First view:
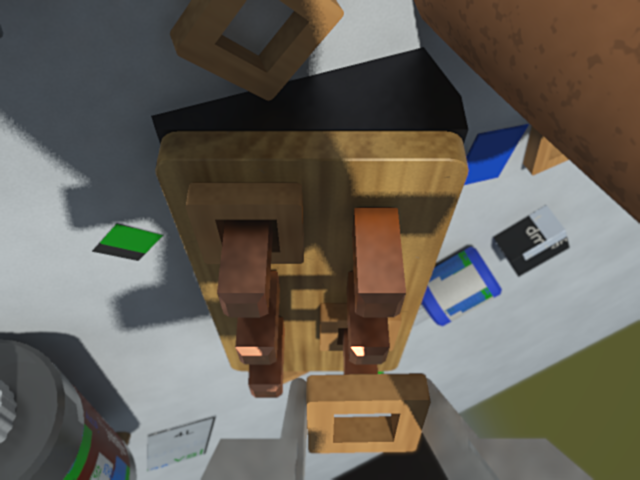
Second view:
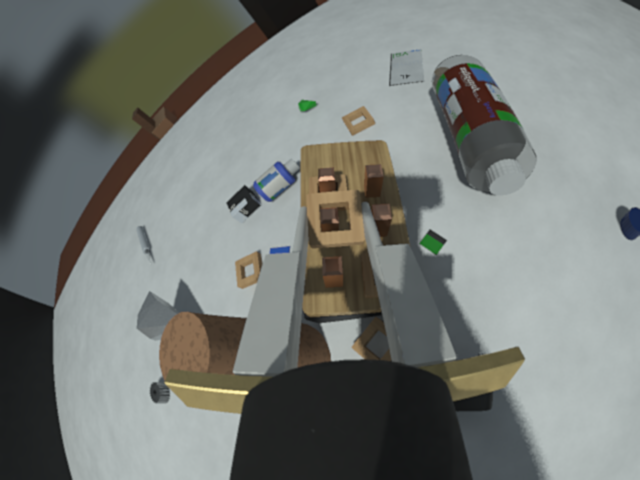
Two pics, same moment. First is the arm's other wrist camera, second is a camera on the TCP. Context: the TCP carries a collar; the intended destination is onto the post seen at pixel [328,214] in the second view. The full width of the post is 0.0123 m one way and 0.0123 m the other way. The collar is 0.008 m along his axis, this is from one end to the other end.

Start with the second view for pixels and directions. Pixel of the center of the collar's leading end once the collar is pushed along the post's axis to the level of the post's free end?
(336, 234)

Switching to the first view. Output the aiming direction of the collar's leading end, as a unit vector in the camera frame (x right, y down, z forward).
[-0.02, -0.72, 0.70]

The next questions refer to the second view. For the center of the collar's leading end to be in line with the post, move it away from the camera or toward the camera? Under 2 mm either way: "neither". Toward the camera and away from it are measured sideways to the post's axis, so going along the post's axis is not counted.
away

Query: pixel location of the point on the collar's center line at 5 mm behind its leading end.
(334, 218)

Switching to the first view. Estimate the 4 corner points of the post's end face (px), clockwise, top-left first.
(357, 355), (383, 355), (380, 364), (355, 364)

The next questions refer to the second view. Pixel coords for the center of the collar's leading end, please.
(335, 221)

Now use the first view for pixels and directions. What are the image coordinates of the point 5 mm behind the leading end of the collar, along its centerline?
(364, 419)

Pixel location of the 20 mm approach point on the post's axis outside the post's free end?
(372, 423)

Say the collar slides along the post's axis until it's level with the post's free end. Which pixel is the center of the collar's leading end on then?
(360, 340)

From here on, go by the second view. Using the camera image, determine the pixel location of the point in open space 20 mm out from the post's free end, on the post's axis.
(326, 197)

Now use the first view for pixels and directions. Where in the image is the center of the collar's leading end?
(363, 402)

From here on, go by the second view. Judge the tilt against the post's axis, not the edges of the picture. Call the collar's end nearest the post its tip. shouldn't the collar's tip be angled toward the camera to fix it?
yes

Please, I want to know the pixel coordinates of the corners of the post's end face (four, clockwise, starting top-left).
(322, 209), (334, 208), (335, 218), (322, 219)

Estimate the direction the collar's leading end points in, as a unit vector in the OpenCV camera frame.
[0.10, 0.24, 0.96]

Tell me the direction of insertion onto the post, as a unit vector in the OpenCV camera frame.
[0.09, 0.43, 0.90]

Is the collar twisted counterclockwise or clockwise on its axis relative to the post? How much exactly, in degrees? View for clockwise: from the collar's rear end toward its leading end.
0.0°

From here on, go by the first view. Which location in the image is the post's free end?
(369, 360)
